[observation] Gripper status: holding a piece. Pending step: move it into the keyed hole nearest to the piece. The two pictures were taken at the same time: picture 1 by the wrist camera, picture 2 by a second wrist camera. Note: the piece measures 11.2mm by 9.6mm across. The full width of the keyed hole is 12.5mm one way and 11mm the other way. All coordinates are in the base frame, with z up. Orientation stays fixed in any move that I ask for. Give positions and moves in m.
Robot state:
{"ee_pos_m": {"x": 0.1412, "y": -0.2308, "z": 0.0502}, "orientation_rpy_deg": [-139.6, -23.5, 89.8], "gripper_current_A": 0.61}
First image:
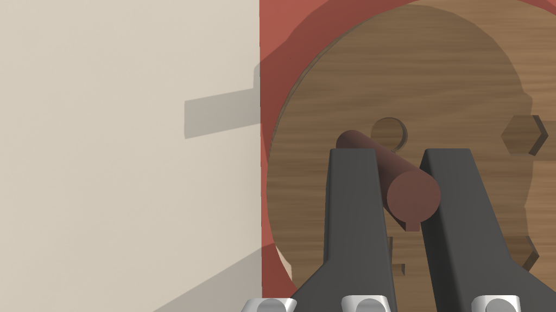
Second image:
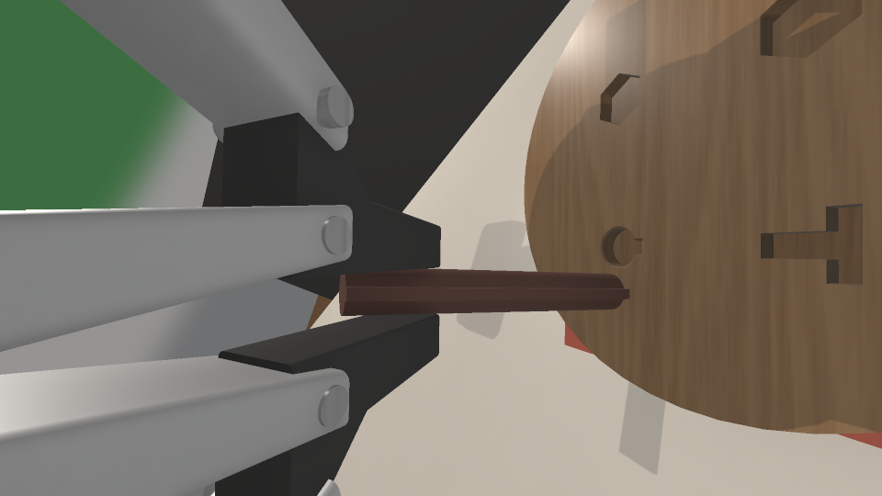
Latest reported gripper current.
0.61 A
